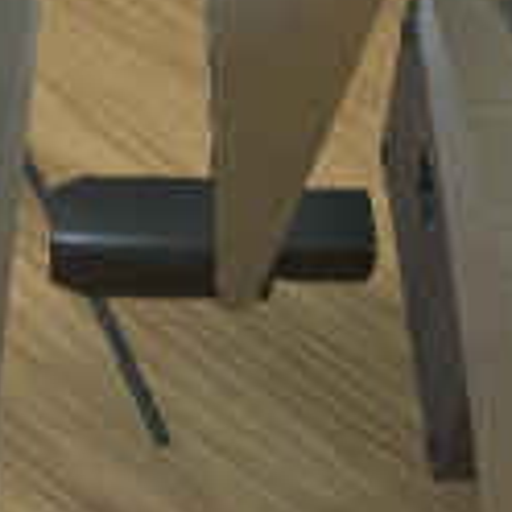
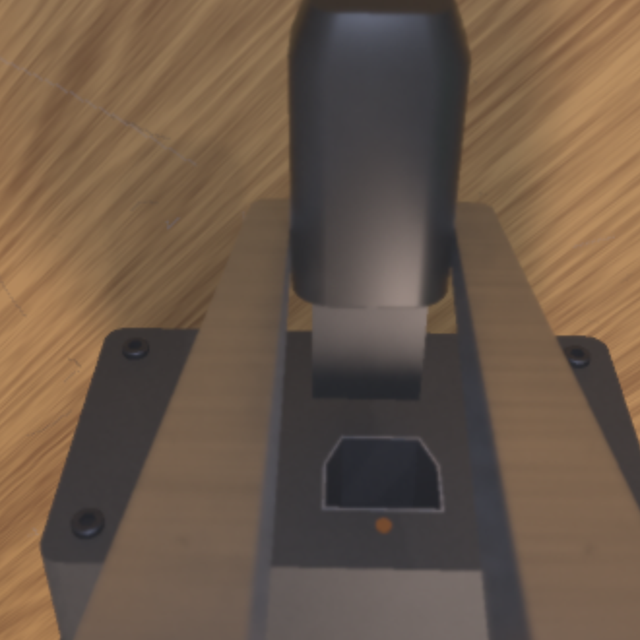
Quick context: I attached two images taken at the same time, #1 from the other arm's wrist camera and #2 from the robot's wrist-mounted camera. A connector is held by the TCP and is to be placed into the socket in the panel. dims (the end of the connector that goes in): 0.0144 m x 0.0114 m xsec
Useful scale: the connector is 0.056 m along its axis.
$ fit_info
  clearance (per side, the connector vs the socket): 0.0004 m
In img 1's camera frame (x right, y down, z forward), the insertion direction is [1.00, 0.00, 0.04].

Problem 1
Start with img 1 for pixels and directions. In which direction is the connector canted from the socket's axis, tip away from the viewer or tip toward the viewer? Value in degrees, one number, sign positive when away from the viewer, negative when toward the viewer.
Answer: +1
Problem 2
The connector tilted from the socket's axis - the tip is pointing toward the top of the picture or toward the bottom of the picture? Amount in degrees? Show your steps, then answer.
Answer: Tip at (369, 239)
50 mm back along its center line: (84, 235)
If it were straight, that would be at (84, 241)
The difference has a component of 6.3 px toward the top of the picture
At about 5.73 px/mm, that's 6.3 / 5.73 = 1.1 mm
Its rear end leans asin(1.1 / 50) = 1° that way, so its tip points toward the bottom of the picture
Final answer: down, 1°
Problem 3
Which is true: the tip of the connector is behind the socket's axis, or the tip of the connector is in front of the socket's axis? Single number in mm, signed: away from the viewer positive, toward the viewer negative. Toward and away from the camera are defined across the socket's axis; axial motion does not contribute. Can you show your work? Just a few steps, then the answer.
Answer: Img 1: tip at (369, 239), socket at (426, 191)
Img 2: tip at (365, 370), socket at (381, 472)
Let g be the gap along the axis, d the offset away from img 1's camera, and s the offset downward in img 1
s ≈ 8.4 mm
In img 1 it looks 10.0 mm out along the axis: 0.98 g + 0.21 d = 10.0
In img 2 it looks -3.0 mm across the axis (right is positive): 0.6 d - 0.8 s = -3.0
Solving: g = 8.9 mm, d = 6.2 mm
Final answer: +6.2
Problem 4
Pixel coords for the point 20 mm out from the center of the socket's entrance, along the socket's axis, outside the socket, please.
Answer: (311, 192)
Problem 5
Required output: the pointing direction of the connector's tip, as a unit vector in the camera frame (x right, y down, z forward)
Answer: [1.00, 0.03, 0.05]
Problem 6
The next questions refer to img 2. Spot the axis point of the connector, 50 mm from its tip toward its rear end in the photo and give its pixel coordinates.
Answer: (378, 40)
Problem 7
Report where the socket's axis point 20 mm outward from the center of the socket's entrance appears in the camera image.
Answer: (387, 360)
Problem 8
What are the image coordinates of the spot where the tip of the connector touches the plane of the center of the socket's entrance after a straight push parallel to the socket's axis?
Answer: (363, 417)
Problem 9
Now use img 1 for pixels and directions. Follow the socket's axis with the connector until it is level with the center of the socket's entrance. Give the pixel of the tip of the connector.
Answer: (419, 238)
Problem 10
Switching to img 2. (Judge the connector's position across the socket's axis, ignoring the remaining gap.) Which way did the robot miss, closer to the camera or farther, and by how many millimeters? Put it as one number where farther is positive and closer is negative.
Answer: +10.0 mm
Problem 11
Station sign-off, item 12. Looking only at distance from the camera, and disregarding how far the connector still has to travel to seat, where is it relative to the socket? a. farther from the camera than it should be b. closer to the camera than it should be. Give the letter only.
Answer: a
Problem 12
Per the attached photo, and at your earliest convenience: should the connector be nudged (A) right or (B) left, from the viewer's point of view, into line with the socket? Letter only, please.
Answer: A
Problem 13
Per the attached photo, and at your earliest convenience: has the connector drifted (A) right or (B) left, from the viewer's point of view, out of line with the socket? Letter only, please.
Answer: B
